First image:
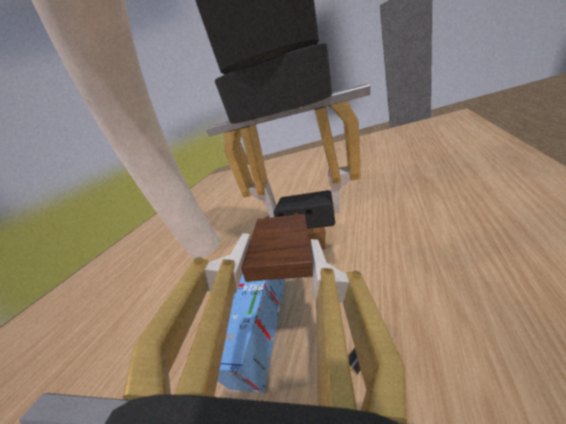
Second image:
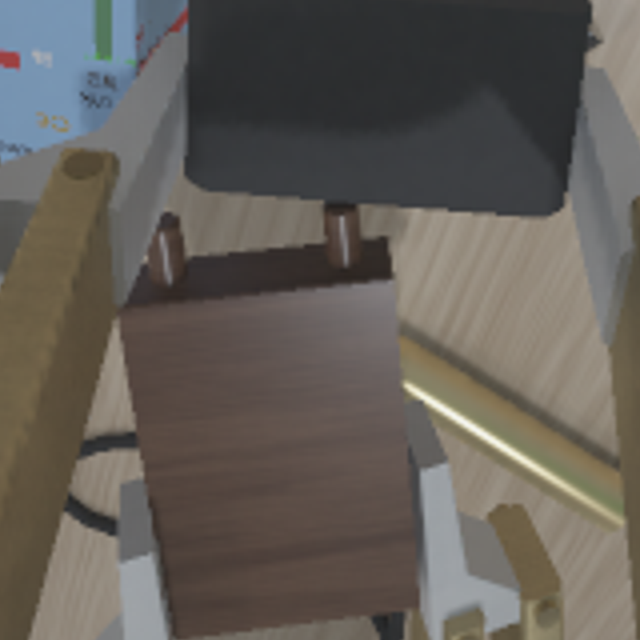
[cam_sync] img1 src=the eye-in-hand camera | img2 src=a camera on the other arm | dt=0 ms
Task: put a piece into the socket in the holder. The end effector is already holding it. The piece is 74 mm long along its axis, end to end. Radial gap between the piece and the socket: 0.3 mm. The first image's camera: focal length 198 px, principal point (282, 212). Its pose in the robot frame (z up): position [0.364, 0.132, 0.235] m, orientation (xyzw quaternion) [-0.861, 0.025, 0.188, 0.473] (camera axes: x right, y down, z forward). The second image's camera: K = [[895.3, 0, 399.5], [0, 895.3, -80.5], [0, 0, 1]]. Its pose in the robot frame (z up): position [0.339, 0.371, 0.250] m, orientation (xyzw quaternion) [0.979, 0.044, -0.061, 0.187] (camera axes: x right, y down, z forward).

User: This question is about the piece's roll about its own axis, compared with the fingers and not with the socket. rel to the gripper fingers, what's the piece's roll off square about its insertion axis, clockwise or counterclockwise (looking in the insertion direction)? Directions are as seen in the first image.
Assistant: counterclockwise
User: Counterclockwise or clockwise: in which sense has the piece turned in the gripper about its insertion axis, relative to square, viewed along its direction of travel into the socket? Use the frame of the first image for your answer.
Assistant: Counterclockwise
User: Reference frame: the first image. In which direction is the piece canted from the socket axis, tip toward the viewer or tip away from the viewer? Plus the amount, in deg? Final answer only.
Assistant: away, 5°
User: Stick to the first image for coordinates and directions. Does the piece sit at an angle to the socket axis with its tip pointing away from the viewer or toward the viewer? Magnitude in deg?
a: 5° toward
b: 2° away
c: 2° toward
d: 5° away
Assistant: d
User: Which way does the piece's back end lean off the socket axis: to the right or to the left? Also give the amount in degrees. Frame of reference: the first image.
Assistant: right, 7°
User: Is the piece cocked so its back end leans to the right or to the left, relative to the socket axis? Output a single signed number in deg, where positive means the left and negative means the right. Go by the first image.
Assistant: -7
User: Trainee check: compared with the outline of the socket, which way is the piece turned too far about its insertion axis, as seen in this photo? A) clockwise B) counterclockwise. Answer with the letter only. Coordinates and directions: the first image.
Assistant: A
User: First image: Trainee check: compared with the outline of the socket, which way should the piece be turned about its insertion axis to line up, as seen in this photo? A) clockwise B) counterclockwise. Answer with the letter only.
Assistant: B
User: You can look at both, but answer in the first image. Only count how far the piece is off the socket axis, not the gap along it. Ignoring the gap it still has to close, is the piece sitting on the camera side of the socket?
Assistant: No
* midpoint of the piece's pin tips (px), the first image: (282, 216)
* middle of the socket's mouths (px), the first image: (294, 214)
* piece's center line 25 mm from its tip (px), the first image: (280, 230)
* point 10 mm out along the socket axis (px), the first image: (293, 219)
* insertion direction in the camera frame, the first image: [0.18, -0.45, 0.88]
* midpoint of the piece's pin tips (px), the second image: (251, 210)
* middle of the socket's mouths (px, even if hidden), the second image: (326, 182)
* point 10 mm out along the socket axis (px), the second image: (322, 239)
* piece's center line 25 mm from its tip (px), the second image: (268, 351)
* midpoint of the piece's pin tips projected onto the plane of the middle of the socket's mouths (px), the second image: (252, 181)
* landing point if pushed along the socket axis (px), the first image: (283, 214)
